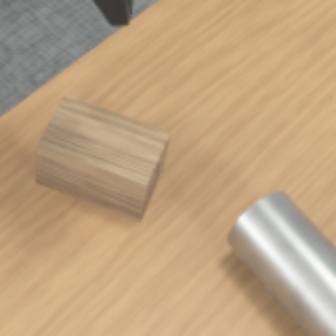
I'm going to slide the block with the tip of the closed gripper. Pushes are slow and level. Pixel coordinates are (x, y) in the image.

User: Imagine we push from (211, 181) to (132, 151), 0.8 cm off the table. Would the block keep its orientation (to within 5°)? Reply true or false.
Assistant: false
